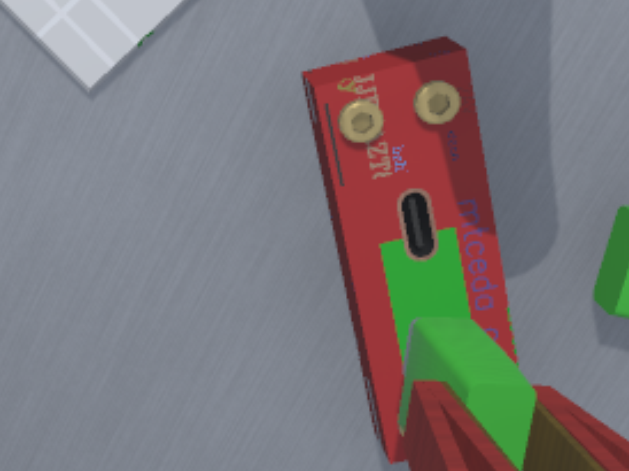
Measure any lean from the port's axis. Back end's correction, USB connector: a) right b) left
b

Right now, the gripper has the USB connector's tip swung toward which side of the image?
Left

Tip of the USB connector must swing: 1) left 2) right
2

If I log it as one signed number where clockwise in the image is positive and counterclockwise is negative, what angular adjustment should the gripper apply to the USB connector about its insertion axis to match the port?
-18°

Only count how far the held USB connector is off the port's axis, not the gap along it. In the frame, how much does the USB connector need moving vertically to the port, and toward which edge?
12.8 mm, toward the top edge

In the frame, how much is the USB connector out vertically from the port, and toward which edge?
12.8 mm, toward the bottom edge

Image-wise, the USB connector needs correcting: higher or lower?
Higher

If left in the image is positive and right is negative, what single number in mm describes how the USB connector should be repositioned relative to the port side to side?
-1.3 mm
